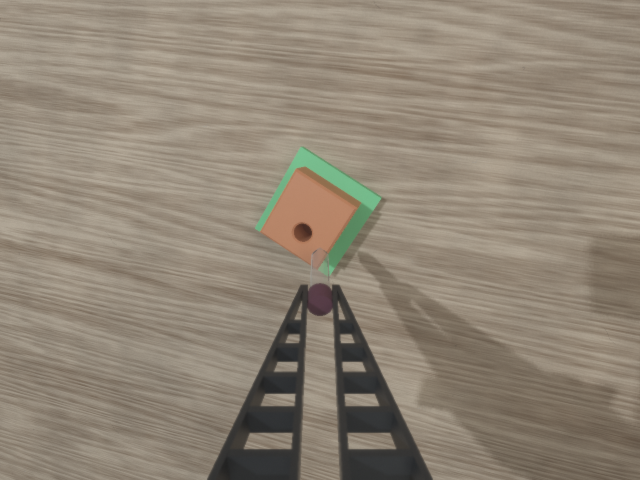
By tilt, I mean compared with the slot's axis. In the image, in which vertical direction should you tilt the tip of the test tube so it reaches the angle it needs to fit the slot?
Down

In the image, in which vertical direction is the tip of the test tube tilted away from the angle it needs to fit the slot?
Up

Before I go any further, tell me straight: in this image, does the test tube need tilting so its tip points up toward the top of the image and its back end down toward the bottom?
No

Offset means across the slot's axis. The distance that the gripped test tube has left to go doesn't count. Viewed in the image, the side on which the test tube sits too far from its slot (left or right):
Right

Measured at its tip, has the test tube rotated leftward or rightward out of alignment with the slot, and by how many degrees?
Leftward, 11.4°

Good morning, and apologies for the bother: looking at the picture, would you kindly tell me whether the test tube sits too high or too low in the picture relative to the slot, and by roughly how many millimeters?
Too low, by 7 mm
